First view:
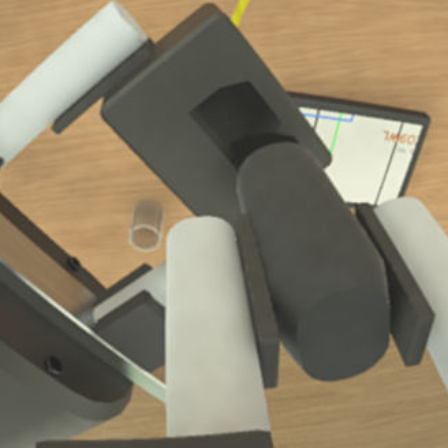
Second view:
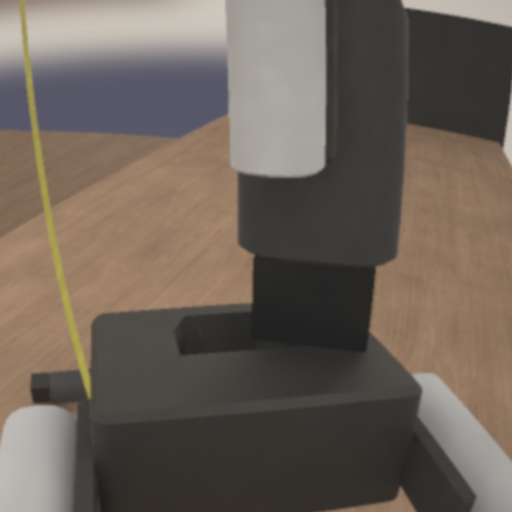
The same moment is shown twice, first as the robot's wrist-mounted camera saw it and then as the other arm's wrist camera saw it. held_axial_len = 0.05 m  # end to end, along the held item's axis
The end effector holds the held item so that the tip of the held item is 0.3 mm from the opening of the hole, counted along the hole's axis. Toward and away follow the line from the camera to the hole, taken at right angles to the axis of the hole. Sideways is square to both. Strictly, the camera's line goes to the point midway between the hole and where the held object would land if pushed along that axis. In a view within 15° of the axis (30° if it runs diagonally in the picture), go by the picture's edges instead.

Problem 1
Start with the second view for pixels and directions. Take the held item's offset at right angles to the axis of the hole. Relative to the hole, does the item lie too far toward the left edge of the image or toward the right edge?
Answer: It lies too far toward the right edge.
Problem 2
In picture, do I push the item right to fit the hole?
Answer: No
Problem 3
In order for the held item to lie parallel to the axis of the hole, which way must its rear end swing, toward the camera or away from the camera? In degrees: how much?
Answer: Away, 0.8 degrees
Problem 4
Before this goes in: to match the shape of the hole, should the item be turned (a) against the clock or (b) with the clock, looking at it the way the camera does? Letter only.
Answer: a
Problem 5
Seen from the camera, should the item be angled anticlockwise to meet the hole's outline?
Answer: Yes
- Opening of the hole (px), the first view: (239, 121)
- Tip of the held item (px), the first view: (268, 167)
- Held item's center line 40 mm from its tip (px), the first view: (325, 291)
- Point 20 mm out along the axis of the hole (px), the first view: (260, 164)
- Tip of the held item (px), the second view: (312, 327)
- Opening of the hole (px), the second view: (230, 330)
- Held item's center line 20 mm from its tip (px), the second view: (320, 188)
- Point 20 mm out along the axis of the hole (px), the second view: (229, 190)
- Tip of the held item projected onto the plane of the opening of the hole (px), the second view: (312, 328)
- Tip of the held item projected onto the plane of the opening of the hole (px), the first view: (268, 167)
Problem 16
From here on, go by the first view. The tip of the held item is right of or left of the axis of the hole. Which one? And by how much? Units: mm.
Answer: Right, 1 mm
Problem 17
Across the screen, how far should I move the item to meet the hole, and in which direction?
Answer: 1 mm to the left
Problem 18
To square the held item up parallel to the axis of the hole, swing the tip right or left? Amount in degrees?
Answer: Left, 0.8 degrees
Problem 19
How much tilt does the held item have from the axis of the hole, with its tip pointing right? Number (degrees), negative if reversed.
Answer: +0.8
